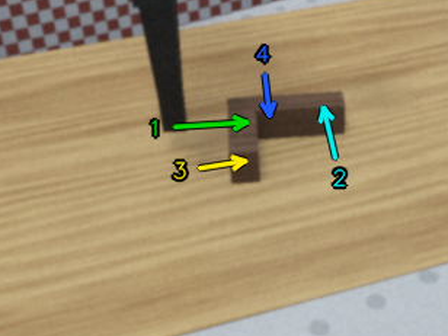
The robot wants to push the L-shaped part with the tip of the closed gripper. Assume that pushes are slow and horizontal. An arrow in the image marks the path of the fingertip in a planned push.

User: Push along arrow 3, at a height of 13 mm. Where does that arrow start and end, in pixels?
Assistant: From (199, 168) to (244, 161)

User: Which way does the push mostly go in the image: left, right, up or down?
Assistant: right

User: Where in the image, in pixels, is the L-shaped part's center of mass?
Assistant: (270, 127)

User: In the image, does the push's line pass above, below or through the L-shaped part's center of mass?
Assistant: Below it

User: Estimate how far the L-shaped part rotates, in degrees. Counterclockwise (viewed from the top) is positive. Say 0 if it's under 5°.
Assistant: 16
